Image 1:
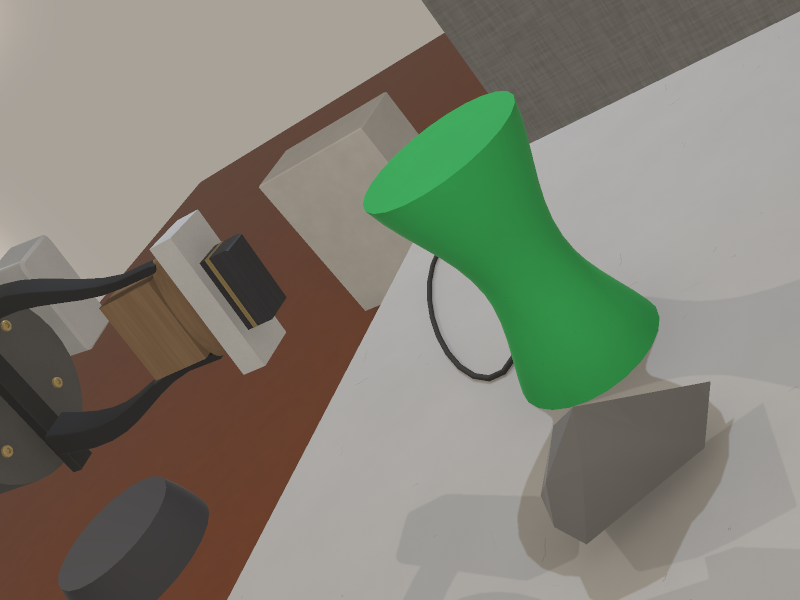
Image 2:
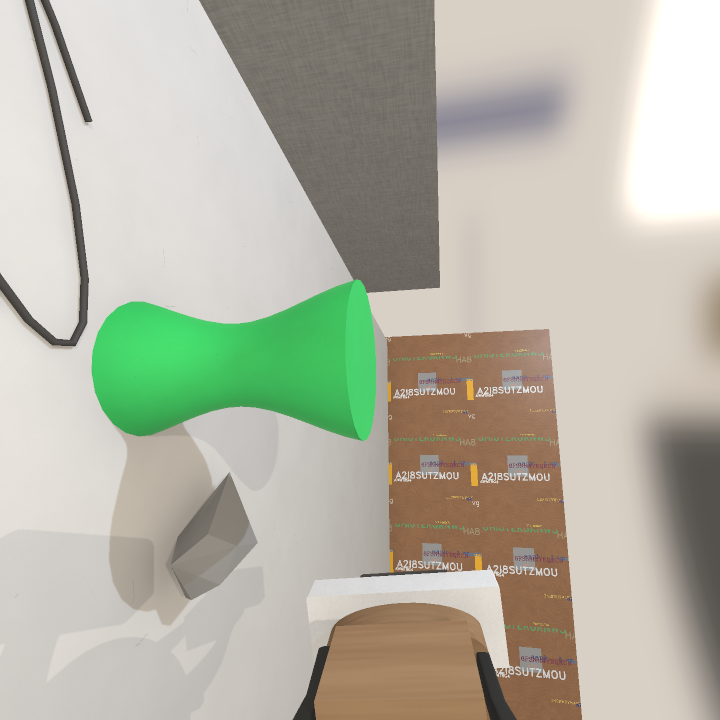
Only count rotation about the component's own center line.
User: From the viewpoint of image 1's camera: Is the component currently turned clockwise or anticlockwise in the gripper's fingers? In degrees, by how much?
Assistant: 5° clockwise

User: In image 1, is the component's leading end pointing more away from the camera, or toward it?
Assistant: toward
